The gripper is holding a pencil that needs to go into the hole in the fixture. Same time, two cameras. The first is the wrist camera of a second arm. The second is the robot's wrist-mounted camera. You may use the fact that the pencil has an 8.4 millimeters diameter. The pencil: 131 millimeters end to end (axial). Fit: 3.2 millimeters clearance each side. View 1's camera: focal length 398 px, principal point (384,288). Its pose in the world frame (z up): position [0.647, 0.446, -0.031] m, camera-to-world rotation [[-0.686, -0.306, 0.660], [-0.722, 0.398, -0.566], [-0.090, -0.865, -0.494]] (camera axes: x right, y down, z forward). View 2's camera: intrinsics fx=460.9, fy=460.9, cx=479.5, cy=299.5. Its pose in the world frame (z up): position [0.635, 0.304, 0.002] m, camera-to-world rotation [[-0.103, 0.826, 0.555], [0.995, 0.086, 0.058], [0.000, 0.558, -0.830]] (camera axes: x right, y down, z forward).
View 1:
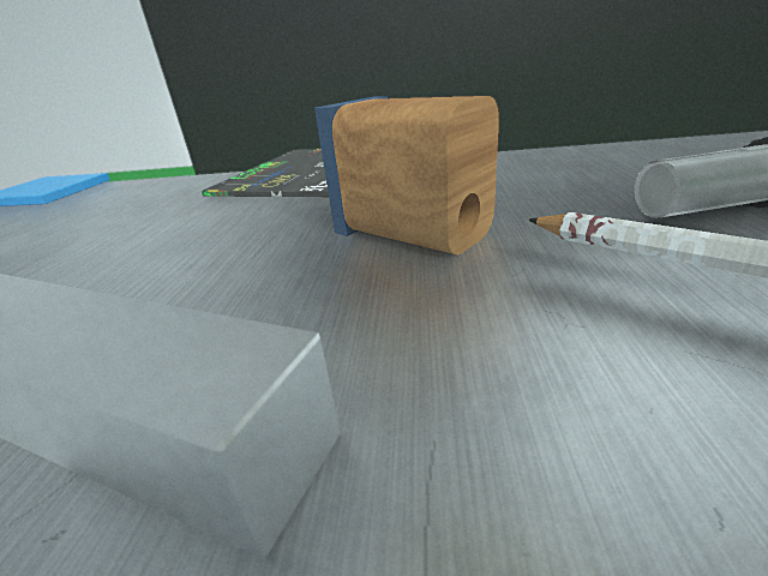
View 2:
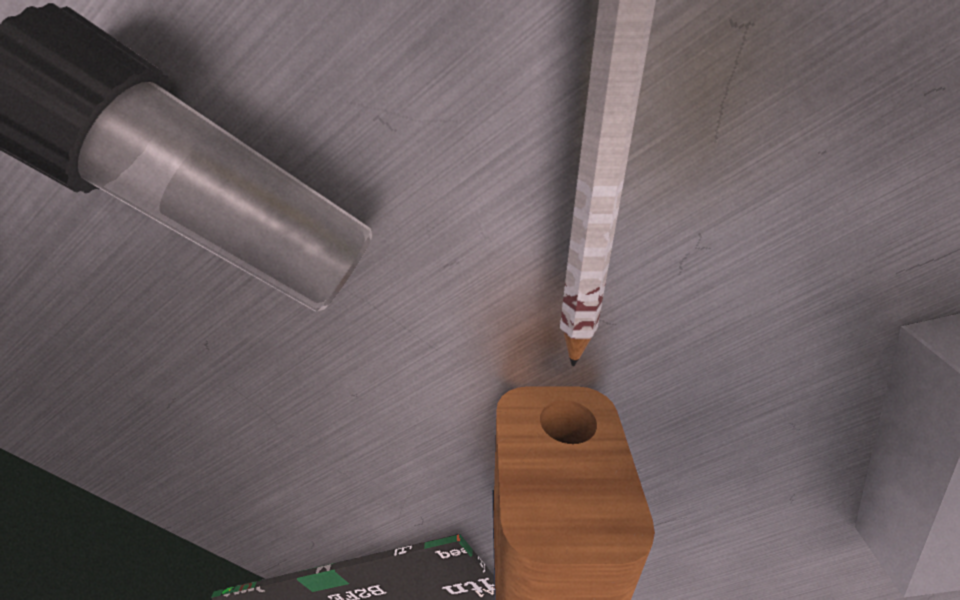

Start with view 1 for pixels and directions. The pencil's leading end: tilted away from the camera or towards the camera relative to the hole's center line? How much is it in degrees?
0.1° towards

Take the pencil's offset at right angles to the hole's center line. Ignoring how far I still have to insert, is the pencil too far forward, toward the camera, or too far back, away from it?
It's too far back.
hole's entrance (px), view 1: (469,214)
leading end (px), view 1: (529,219)
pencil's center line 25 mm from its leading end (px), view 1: (617,234)
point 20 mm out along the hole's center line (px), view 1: (525,224)
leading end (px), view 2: (573,365)
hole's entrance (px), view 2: (568,421)
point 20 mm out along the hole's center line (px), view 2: (577,363)
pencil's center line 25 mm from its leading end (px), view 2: (586,273)
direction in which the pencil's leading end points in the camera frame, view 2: [0.00, 0.83, 0.56]
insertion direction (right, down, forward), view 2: [0.00, 0.83, 0.56]
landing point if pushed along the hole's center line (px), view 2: (564,424)
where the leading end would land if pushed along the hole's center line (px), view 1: (471,210)

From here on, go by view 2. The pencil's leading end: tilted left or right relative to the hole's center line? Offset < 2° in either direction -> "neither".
neither

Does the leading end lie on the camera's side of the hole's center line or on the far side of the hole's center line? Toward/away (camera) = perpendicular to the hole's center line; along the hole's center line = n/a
camera's side

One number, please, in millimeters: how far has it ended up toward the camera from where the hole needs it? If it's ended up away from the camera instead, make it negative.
+1.5 mm
